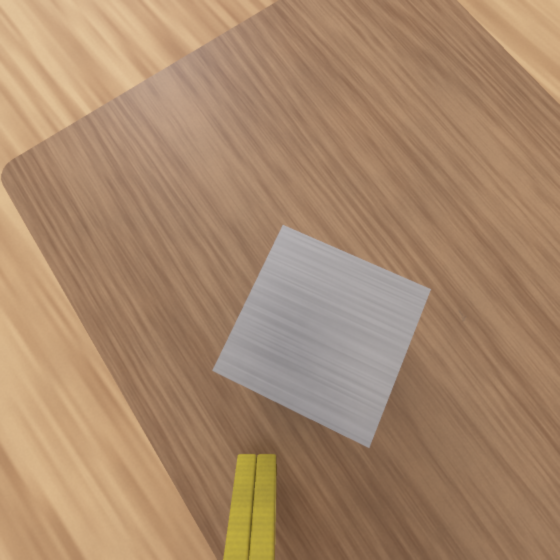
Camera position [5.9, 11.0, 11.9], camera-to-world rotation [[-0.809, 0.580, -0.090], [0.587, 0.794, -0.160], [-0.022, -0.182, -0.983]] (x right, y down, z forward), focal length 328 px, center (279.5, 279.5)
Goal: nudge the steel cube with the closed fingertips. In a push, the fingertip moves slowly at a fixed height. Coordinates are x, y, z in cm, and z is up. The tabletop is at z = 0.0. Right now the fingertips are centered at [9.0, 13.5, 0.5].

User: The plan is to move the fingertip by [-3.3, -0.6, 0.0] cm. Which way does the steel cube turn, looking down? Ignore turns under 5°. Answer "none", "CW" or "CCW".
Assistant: CCW

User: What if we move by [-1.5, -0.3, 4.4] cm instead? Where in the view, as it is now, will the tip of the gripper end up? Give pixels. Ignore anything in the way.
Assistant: [292, 476]

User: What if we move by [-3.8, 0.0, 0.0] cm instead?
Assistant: [352, 388]

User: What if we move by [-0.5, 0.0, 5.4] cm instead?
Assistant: [255, 559]
